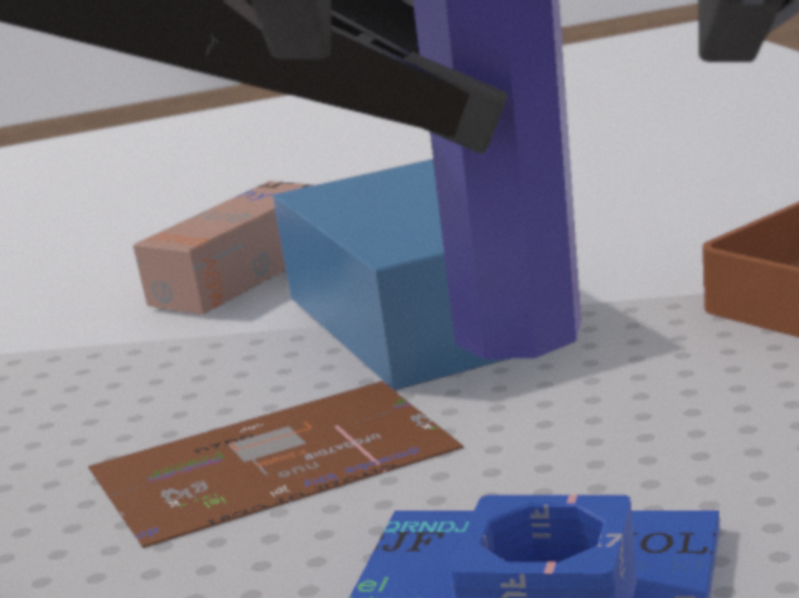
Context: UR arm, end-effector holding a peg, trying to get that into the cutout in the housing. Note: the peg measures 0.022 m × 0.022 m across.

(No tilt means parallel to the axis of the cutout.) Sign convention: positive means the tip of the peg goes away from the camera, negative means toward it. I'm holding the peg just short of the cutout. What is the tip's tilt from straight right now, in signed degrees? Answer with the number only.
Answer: 3

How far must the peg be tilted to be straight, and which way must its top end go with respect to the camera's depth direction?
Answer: 3 degrees, top end away from the camera

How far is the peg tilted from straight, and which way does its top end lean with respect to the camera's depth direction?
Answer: 3 degrees, top end toward the camera

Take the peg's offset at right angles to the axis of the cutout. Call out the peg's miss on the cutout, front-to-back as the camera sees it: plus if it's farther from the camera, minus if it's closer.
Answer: -1.8 mm

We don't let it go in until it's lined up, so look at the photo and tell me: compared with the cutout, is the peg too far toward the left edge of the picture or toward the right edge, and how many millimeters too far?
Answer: Toward the left edge, 0.6 mm
